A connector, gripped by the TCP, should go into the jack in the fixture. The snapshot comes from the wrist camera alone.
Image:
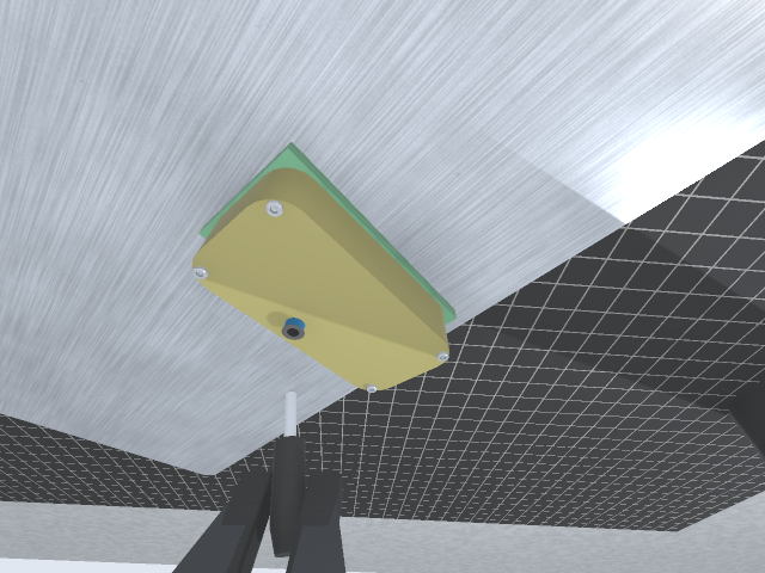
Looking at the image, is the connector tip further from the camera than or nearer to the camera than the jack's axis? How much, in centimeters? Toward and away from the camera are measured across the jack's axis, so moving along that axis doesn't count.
further, 1.1 cm
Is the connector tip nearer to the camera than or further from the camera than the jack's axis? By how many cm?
further, 1.1 cm
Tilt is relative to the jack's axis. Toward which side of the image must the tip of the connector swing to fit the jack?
Right
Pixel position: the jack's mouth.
(293, 332)
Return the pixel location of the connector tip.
(291, 392)
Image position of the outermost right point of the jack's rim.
(299, 333)
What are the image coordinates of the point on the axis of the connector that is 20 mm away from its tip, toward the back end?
(289, 448)
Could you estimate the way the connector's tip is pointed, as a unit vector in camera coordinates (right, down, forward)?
[-0.14, -0.70, 0.70]
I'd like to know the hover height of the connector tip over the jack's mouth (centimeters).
1.9 cm
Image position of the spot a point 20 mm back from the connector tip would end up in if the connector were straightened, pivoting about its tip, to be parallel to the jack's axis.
(279, 447)
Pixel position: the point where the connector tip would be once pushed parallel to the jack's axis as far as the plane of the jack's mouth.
(300, 351)
